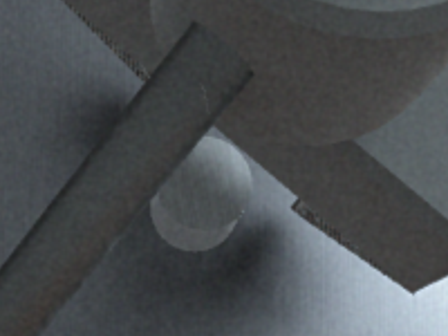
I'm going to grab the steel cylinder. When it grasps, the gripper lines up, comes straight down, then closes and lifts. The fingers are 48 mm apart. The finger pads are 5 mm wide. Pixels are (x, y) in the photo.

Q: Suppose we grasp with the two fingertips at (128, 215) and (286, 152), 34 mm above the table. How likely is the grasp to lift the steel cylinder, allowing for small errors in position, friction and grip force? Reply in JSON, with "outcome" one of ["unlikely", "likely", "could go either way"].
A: {"outcome": "could go either way"}
